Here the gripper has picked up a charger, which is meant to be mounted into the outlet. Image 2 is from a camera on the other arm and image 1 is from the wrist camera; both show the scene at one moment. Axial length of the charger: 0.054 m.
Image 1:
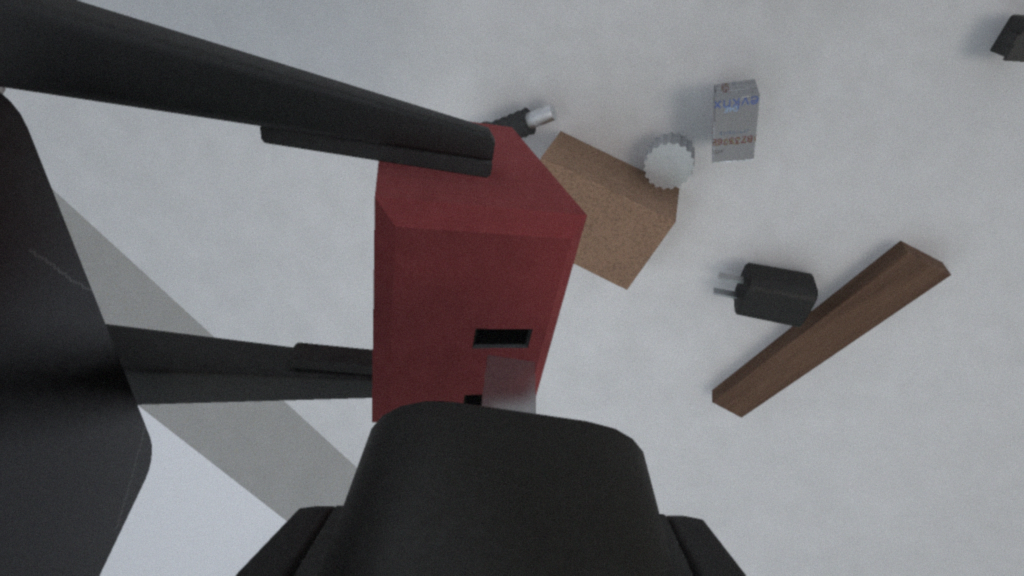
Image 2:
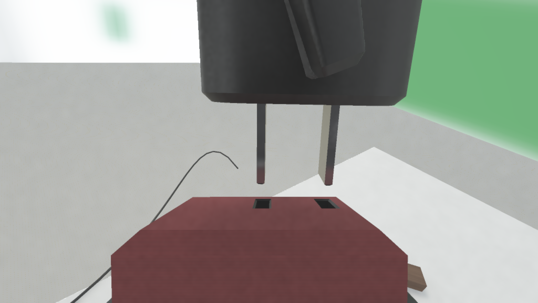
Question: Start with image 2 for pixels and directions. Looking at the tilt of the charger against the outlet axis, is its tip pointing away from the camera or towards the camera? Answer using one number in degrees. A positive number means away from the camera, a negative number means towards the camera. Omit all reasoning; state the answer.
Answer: 13
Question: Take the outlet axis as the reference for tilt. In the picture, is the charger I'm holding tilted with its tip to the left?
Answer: Yes
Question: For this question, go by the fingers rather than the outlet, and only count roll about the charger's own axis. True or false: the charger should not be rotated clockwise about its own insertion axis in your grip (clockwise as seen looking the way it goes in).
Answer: True
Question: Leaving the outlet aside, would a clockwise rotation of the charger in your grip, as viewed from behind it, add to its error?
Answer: Yes
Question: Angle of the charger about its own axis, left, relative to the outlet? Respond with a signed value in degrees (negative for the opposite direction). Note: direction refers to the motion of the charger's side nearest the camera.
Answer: 0
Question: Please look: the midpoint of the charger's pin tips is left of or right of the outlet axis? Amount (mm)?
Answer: left, 0.2 mm
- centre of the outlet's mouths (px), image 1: (495, 371)
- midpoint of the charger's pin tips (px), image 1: (502, 394)
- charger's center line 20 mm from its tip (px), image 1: (494, 537)
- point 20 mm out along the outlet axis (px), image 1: (527, 494)
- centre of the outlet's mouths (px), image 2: (294, 203)
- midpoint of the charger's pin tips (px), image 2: (292, 179)
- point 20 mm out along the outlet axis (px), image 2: (294, 103)
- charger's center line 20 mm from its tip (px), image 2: (298, 74)
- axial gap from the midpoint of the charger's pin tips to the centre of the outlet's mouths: 4.8 mm
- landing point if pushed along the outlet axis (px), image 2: (292, 203)
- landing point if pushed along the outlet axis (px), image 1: (496, 370)
